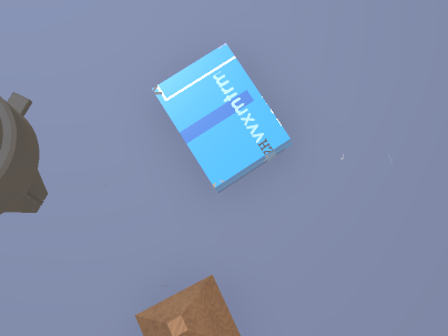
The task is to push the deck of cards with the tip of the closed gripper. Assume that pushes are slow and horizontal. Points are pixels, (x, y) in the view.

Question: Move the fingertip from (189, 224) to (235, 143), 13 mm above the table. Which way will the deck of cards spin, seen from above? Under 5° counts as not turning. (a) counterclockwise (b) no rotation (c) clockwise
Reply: a
